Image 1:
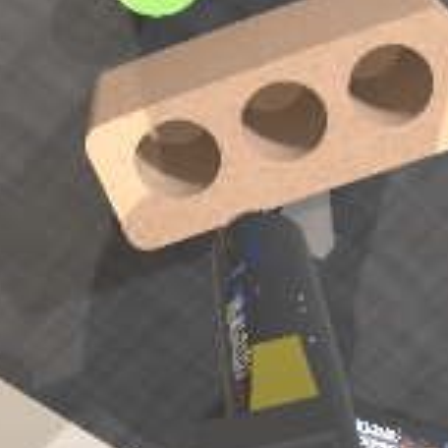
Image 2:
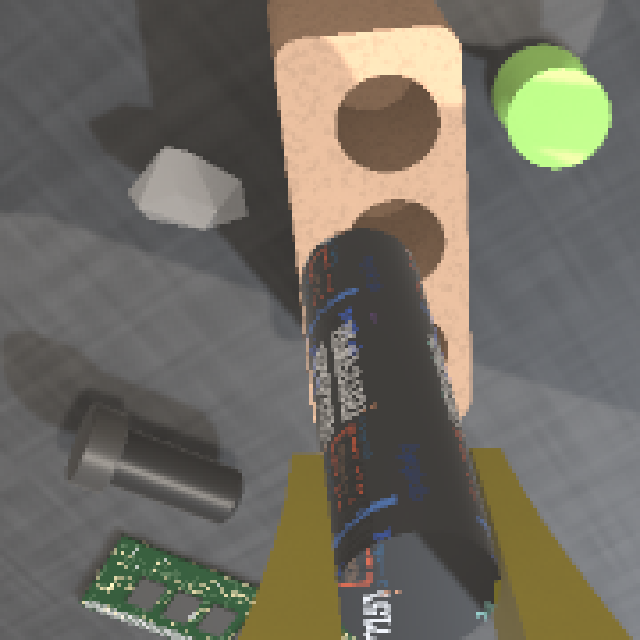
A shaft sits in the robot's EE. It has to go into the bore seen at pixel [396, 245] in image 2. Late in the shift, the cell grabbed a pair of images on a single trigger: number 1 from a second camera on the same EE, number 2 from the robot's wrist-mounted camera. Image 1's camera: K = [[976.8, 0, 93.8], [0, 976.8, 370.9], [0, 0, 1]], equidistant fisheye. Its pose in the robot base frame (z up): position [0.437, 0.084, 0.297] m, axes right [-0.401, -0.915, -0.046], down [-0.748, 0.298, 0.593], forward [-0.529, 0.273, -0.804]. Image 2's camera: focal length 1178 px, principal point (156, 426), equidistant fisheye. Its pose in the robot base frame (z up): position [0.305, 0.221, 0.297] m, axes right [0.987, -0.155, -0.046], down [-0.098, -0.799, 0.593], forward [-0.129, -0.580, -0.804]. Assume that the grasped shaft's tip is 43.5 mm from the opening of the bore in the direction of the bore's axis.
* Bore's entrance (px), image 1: (284, 122)
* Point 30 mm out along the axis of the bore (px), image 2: (413, 308)
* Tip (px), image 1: (259, 253)
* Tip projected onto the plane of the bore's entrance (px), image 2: (340, 190)
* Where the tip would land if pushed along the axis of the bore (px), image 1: (244, 178)

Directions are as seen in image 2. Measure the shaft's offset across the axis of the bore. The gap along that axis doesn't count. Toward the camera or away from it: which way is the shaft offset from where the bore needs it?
Toward

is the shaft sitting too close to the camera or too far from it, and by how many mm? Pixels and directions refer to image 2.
too close to the camera, 18 mm
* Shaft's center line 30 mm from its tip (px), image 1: (273, 321)
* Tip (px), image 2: (359, 280)
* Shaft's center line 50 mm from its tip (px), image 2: (388, 427)

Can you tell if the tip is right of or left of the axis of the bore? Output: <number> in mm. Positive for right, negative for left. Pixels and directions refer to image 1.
-15
